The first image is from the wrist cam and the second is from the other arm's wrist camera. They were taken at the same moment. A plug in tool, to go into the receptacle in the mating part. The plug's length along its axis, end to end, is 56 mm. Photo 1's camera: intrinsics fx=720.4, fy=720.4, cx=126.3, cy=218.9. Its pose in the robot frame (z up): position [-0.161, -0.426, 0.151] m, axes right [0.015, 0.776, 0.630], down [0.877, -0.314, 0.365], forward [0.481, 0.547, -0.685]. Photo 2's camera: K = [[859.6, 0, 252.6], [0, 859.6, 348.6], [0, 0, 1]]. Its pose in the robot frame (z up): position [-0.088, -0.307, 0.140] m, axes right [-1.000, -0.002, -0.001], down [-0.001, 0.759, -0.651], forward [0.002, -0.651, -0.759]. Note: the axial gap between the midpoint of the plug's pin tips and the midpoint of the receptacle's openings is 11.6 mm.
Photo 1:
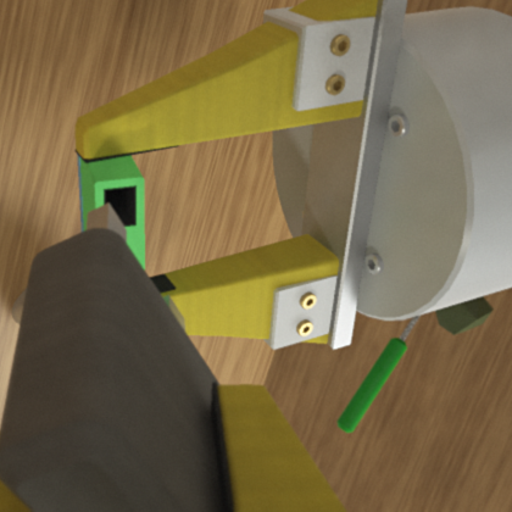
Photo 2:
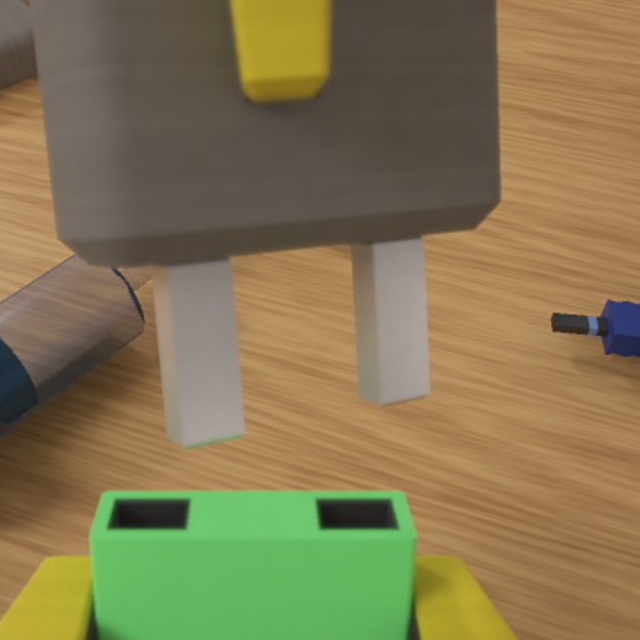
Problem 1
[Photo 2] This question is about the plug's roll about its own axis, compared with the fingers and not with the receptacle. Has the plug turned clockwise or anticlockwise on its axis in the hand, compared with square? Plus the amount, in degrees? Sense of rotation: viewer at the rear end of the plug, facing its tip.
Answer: 27° anticlockwise

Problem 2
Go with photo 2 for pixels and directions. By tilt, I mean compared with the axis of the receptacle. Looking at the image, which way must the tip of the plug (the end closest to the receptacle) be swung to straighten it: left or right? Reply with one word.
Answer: left

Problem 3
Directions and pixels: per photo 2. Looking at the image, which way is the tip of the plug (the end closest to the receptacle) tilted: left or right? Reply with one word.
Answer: right

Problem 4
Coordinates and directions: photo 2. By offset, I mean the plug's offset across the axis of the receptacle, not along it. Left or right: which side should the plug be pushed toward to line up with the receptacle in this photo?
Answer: left

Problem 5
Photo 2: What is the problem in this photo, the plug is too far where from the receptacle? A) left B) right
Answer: B

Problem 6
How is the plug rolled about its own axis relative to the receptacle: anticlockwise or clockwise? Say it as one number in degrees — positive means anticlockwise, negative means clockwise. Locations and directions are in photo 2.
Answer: 28

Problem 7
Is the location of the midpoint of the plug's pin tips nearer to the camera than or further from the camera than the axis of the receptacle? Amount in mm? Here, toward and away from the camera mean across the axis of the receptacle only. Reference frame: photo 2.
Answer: 0.5 mm nearer

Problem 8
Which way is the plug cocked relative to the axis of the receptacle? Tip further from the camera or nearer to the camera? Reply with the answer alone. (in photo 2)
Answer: Nearer

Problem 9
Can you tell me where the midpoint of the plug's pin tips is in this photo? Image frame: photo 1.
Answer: (138, 266)

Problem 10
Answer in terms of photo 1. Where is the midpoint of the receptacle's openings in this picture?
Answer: (121, 258)

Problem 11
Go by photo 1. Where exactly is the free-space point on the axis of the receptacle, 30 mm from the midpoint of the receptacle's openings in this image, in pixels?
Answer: (160, 357)

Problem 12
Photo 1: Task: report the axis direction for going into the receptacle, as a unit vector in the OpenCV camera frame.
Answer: [-0.21, -0.47, 0.86]

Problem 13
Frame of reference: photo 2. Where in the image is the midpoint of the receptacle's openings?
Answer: (253, 514)

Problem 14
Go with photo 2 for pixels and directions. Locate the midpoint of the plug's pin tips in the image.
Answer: (305, 419)

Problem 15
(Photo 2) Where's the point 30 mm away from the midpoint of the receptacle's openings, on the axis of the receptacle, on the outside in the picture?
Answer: (253, 239)

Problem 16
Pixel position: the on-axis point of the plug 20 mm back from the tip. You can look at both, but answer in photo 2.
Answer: (292, 218)

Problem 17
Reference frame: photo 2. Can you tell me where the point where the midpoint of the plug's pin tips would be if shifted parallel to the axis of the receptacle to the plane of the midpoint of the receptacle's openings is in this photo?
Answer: (303, 517)

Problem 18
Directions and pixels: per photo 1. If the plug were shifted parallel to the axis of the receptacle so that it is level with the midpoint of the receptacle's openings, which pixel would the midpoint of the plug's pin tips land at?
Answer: (124, 233)
